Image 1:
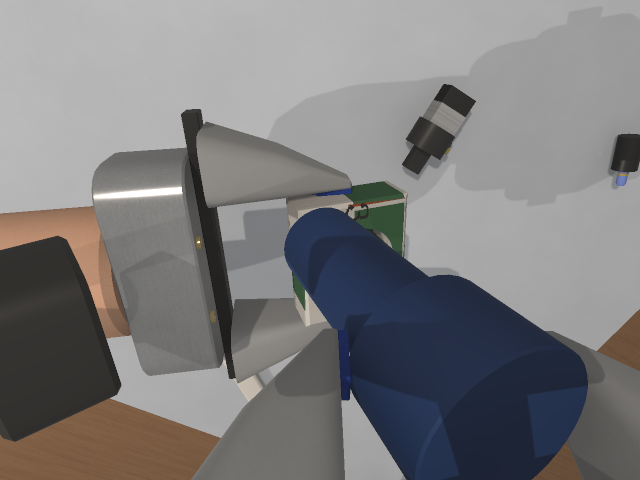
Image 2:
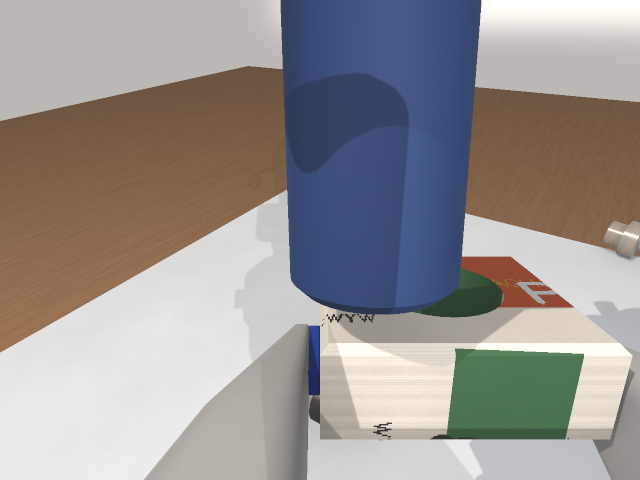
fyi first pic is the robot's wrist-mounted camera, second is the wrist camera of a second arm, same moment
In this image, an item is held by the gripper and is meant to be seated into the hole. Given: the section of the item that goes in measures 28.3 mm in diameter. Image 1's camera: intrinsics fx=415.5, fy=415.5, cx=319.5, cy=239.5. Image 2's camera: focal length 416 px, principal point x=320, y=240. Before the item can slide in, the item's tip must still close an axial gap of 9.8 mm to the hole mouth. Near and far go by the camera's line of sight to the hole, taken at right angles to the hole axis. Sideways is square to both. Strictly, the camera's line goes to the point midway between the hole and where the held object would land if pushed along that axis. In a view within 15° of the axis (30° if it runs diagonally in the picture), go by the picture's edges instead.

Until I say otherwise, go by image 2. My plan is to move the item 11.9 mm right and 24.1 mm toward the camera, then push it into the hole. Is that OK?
No. That move goes the wrong way. Tilt the item's tail end 2° toward the camera, pivoting on its tip. Move the item 11.9 mm right and 24.1 mm away from the camera. Then guide it straight in.
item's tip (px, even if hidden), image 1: x=319, y=242
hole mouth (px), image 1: x=361, y=261
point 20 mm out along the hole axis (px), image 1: x=383, y=284
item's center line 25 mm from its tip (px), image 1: x=349, y=273
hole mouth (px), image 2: x=434, y=286
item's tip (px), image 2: x=372, y=284
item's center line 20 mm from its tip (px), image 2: x=375, y=167
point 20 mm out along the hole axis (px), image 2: x=443, y=200
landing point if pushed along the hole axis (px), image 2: x=370, y=334
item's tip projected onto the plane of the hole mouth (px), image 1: x=311, y=232
